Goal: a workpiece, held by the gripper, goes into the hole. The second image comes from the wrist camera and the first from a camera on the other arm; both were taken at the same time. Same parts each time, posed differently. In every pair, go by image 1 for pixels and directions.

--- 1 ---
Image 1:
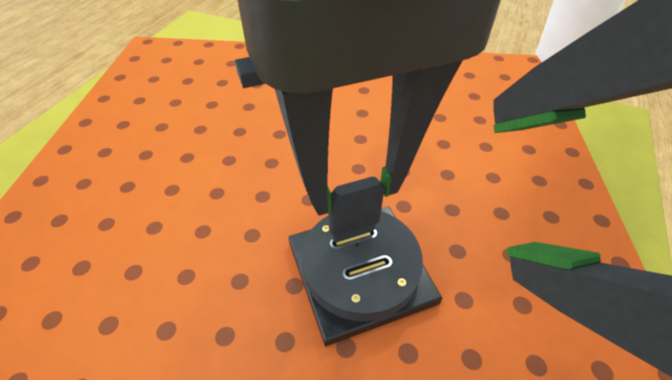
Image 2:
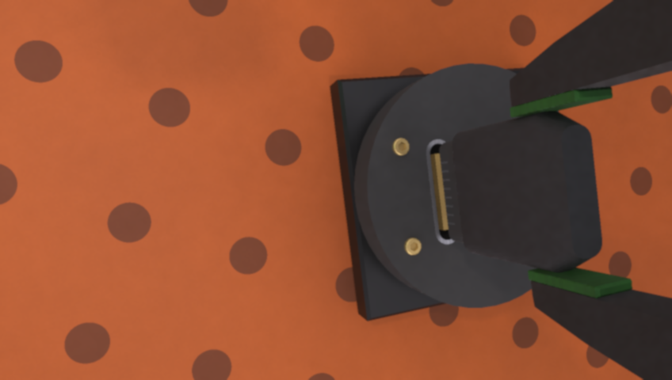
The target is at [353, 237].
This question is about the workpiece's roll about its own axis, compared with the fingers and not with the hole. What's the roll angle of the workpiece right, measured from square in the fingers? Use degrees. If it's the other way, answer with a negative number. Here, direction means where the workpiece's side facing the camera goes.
0
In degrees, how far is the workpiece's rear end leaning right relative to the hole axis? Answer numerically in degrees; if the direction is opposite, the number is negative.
0
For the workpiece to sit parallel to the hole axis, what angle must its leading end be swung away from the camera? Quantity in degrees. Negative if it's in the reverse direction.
0
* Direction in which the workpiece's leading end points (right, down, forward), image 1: [0.00, 0.65, 0.76]

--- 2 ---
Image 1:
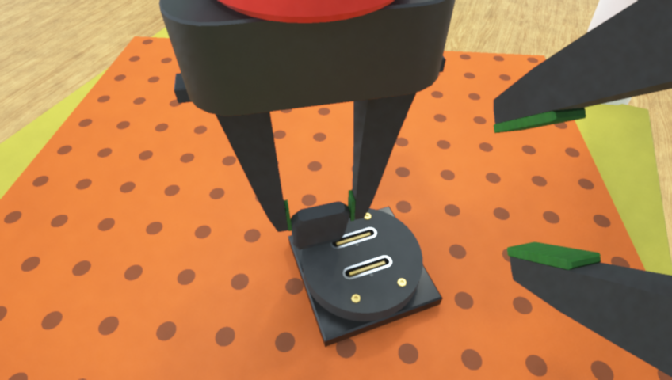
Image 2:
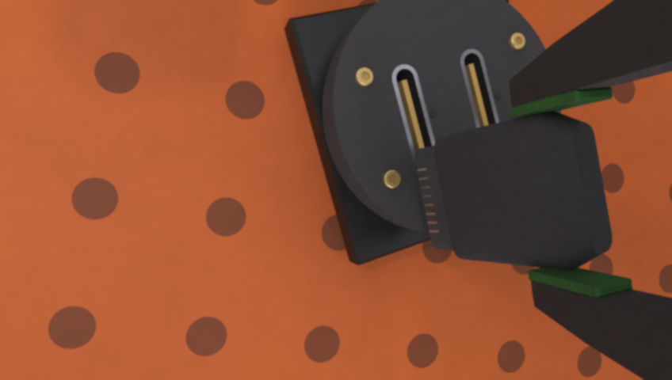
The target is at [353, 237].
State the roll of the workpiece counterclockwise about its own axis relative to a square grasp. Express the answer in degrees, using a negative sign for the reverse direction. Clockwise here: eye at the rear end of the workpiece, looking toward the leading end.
+4
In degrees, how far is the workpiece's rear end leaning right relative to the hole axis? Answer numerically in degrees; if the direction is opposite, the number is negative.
+4
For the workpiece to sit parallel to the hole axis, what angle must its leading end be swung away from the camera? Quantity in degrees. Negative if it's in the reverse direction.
-13
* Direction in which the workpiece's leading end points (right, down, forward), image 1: [-0.07, 0.47, 0.88]

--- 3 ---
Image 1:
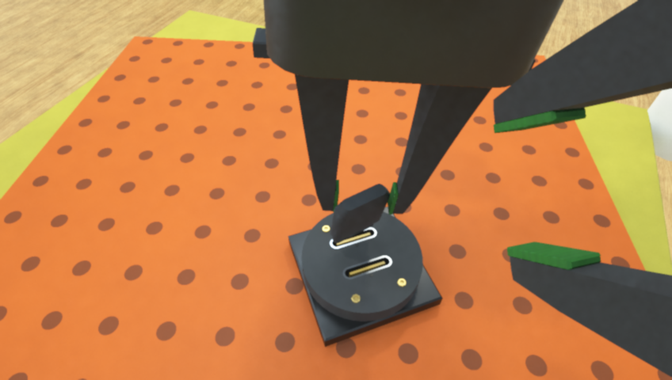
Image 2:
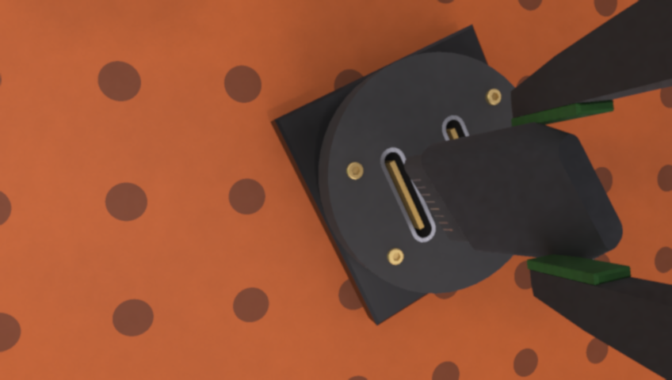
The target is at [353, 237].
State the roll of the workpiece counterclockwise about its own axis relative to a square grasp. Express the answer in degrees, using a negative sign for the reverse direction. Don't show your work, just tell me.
+30
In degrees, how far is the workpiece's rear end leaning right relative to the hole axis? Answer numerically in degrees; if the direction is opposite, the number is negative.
+6
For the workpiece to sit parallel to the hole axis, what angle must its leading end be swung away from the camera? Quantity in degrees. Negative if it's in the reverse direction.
-12
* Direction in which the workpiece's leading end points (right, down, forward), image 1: [-0.08, 0.48, 0.87]
